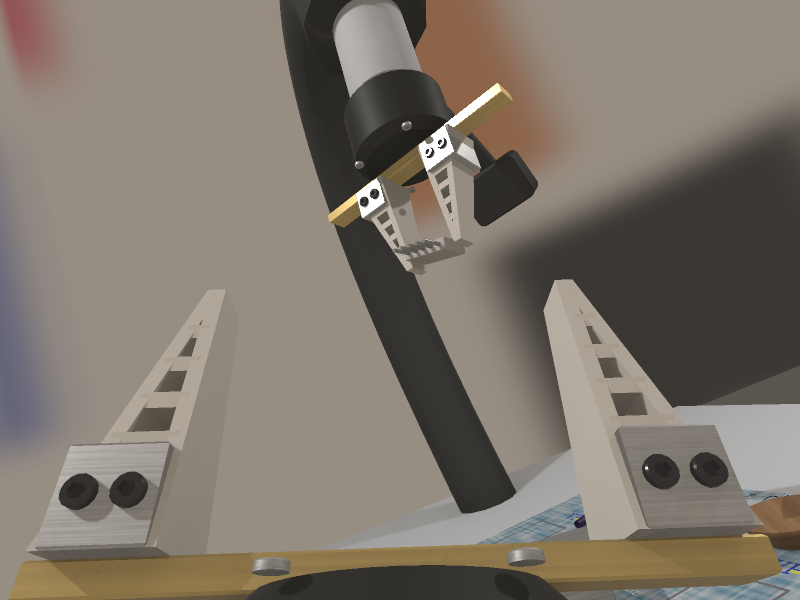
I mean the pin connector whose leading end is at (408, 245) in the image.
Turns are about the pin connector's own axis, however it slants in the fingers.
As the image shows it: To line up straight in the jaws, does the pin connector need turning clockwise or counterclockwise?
counterclockwise

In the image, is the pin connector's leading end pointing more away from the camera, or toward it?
toward

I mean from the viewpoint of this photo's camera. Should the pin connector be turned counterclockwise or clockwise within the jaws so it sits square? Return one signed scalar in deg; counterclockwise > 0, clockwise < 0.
17

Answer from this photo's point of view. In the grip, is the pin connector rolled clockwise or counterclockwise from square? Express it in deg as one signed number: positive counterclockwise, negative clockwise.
-17
